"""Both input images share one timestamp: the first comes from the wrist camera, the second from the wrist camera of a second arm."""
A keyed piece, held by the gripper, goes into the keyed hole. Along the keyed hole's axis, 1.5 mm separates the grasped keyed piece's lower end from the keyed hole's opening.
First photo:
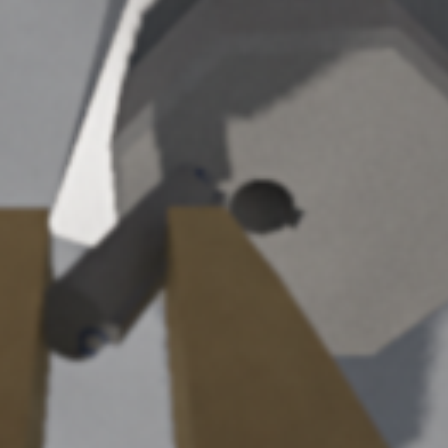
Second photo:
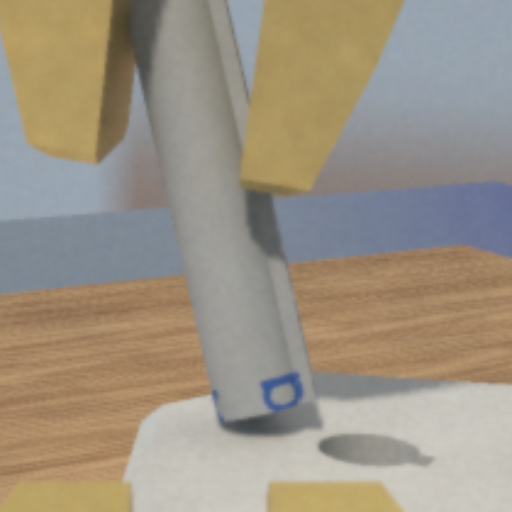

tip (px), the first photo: [190, 191]
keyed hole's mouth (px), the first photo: [262, 207]
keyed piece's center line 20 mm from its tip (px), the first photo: [135, 251]
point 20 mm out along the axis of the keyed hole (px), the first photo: [274, 306]
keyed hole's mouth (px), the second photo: [369, 448]
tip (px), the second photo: [260, 411]
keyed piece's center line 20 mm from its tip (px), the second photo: [209, 185]
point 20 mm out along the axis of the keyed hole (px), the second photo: [387, 215]
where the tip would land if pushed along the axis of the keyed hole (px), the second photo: [259, 427]
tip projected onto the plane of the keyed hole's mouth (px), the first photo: [190, 185]

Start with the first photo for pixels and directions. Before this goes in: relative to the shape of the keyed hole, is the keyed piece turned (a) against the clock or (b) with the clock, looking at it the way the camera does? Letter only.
a

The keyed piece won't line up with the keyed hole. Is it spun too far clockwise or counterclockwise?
It's spun 18° too far counterclockwise.

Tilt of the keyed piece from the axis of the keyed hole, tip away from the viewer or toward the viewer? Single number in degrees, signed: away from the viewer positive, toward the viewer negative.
13

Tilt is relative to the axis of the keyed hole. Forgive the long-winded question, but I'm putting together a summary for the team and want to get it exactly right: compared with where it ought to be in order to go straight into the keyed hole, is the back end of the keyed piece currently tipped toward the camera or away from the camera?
Toward

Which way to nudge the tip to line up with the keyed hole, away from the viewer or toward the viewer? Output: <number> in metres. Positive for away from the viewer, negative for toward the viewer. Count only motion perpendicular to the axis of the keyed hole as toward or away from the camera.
0.0039

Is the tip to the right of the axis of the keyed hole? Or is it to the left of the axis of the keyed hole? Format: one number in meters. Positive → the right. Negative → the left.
-0.0092

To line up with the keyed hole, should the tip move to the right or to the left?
right
